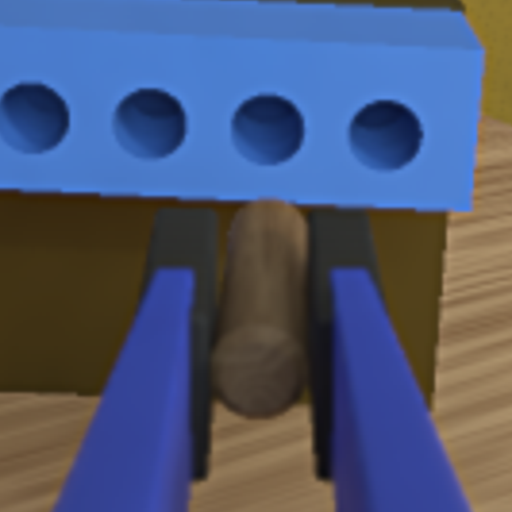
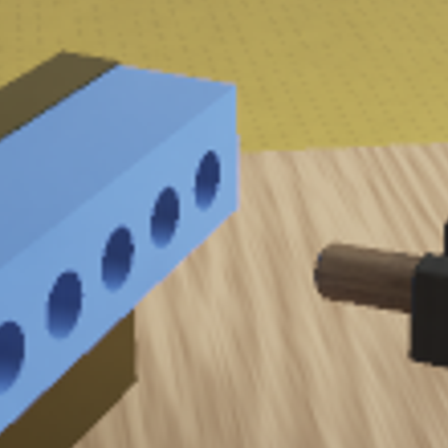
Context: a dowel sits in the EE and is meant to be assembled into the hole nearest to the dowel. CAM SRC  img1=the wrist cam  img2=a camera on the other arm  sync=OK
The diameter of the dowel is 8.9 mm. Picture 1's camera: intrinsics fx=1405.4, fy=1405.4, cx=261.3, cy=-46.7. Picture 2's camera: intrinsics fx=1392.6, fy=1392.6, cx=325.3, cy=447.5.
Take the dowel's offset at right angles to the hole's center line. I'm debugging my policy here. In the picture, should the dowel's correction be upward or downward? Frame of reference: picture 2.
Upward
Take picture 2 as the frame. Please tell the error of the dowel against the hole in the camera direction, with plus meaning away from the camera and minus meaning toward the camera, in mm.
+1.9 mm
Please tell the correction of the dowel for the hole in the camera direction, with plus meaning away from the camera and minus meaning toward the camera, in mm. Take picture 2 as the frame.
-1.9 mm
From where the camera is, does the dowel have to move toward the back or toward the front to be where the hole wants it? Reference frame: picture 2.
front
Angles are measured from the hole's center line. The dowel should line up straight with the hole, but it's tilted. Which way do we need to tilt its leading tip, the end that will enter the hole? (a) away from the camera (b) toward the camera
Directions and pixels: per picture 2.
b
